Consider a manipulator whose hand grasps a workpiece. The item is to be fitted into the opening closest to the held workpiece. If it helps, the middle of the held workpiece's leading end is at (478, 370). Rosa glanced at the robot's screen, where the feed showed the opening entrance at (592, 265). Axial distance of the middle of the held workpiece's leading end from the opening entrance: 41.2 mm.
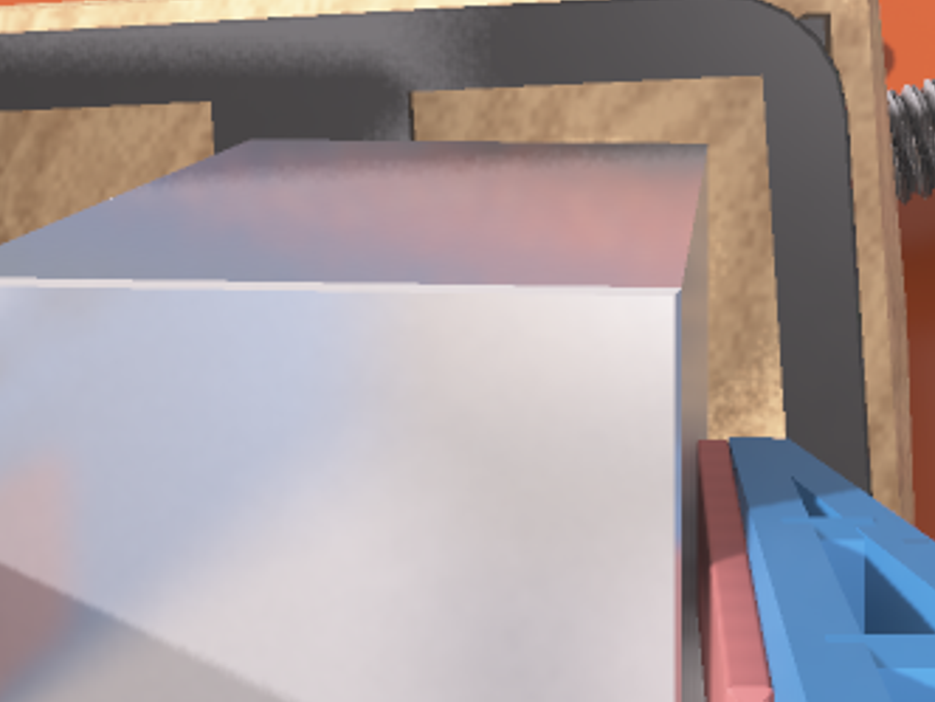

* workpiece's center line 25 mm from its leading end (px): (414, 474)
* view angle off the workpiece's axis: 19°
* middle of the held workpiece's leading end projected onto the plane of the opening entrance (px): (584, 264)

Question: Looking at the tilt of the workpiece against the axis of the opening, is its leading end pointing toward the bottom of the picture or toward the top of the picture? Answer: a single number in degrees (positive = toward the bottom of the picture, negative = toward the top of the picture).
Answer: 0

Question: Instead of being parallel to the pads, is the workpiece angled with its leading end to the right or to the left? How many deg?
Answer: 4° right

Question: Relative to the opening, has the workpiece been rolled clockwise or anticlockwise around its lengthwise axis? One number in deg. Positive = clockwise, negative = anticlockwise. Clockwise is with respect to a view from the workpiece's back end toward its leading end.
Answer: 4

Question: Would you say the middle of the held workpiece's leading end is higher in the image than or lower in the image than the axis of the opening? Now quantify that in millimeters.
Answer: 0 mm
